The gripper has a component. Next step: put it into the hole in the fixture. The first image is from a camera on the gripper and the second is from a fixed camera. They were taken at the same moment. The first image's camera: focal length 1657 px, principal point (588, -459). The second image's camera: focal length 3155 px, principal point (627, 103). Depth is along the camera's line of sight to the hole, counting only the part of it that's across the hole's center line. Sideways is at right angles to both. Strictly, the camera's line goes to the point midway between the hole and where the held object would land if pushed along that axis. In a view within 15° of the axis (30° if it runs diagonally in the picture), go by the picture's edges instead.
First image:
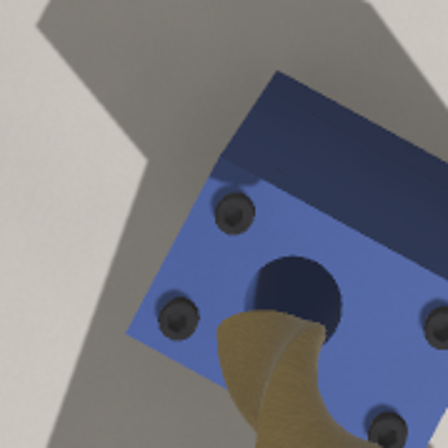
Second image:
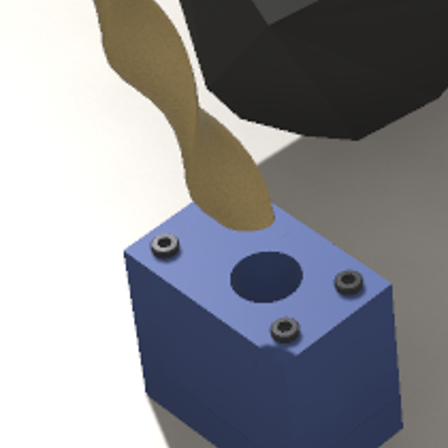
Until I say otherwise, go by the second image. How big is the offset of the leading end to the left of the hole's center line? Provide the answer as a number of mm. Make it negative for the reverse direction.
+2.3
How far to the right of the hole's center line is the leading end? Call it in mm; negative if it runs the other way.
-2.3
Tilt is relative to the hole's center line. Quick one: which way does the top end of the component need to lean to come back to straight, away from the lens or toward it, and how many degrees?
Toward the lens, 6°
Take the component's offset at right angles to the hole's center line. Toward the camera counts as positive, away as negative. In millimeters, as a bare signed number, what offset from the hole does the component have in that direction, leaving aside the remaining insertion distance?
4.1
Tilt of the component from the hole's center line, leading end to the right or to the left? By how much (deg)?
Right, 19°
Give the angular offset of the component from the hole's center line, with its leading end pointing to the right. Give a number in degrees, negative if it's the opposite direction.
+19
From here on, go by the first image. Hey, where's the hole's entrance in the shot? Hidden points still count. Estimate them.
(293, 305)
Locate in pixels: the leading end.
(267, 335)
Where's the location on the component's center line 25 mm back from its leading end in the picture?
(303, 424)
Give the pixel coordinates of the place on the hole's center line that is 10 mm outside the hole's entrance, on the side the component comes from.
(278, 339)
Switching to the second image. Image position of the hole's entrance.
(266, 277)
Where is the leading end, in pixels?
(246, 219)
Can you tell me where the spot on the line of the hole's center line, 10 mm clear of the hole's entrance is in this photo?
(261, 238)
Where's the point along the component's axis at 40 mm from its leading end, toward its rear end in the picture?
(147, 54)
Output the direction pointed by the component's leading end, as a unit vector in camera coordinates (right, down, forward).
[0.35, 0.72, 0.60]
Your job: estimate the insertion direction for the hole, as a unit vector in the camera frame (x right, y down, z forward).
[0.00, 0.74, 0.68]
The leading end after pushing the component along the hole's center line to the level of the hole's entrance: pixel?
(255, 294)
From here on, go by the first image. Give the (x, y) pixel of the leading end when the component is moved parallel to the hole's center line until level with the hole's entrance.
(296, 270)
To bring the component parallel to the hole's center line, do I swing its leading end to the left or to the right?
Right
